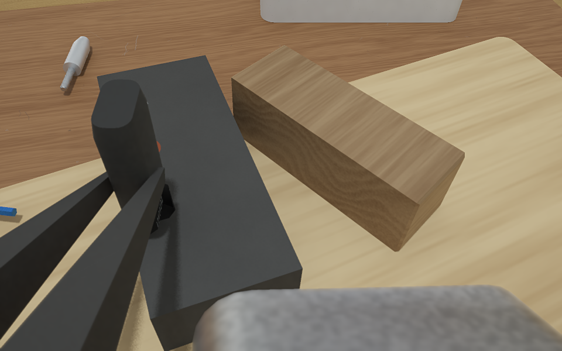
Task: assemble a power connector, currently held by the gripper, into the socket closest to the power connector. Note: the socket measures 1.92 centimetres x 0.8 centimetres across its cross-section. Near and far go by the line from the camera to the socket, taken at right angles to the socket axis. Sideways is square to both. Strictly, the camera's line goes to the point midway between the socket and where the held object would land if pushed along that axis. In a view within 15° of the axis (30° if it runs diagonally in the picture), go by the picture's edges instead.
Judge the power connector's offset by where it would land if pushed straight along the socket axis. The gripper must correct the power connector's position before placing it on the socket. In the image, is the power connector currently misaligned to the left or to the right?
To the left
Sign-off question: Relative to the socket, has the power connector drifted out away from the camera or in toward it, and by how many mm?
In toward the camera, 8.1 mm
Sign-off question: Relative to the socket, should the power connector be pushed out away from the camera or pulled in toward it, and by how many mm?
Out away from the camera, 8.1 mm
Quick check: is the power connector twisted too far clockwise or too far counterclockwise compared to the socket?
clockwise
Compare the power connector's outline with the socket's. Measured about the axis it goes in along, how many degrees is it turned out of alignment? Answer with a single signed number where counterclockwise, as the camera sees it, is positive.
-20.5 degrees
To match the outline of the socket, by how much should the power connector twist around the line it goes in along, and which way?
Anticlockwise, 20.5°.
